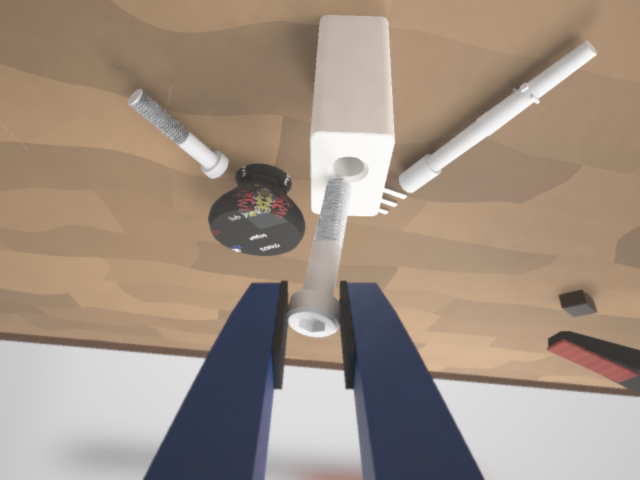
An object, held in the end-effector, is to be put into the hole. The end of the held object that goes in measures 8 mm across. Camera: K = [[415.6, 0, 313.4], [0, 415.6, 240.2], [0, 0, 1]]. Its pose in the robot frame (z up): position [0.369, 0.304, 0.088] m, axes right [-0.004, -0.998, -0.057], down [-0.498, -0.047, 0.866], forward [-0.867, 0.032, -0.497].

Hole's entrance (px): (348, 170)
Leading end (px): (339, 186)
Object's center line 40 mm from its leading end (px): (317, 296)
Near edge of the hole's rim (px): (348, 159)
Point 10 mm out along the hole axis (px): (347, 198)
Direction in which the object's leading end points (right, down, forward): [0.17, -0.74, 0.65]
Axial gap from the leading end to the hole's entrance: 1.2 mm
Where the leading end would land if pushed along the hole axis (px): (339, 183)
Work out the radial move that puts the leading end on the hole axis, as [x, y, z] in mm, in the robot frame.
[6.4, -2.3, 0.0]
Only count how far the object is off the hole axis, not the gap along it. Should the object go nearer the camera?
Yes
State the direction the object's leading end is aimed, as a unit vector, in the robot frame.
[-0.19, -0.12, -0.97]
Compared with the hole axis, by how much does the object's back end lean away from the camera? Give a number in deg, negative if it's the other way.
-11
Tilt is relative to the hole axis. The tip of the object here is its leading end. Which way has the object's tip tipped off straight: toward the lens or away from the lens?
Away from the lens, by 11°.
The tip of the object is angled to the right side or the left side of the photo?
It is angled to the right side.
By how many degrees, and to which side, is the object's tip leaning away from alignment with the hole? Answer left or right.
6 degrees, right
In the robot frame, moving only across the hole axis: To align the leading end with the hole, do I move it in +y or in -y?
-y
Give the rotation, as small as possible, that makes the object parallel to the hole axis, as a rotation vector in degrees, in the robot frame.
[7, -11, 0]
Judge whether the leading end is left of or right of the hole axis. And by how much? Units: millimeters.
Left, 2.6 mm
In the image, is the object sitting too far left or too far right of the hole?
Left
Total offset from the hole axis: 6.8 mm
